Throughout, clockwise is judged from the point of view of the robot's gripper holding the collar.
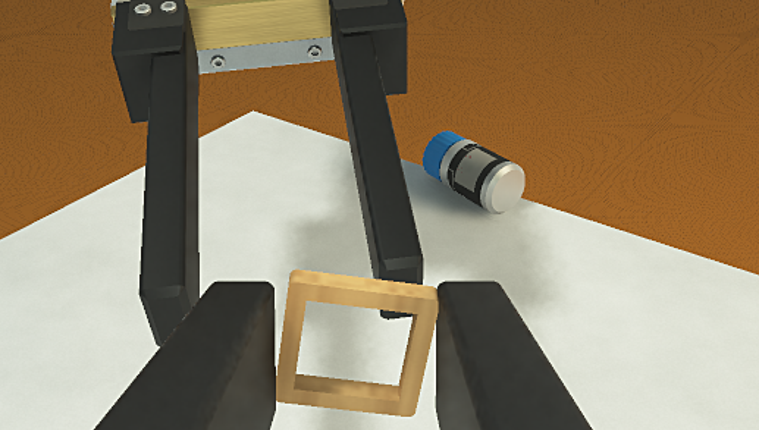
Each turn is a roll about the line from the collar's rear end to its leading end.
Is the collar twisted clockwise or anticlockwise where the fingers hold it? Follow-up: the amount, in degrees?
clockwise, 9°
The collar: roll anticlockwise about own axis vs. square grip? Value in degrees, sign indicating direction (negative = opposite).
-9
